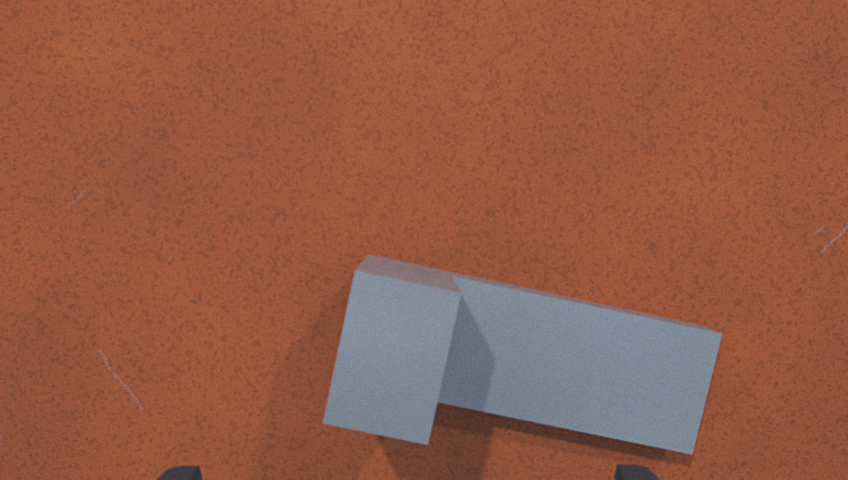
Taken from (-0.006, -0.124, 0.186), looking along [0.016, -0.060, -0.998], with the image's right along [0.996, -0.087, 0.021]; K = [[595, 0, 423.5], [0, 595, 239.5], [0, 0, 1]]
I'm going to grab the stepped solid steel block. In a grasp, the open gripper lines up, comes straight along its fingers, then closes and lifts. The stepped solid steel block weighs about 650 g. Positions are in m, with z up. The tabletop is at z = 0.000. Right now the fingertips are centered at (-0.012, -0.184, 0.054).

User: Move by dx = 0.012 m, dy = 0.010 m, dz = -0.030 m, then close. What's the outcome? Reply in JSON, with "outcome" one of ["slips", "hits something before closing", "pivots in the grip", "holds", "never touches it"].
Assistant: {"outcome": "holds"}

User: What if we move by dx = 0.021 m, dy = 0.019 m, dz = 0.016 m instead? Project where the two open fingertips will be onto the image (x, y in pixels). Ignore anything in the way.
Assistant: (269, 406) and (739, 406)

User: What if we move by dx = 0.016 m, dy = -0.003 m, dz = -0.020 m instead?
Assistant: (290, 444) and (649, 443)
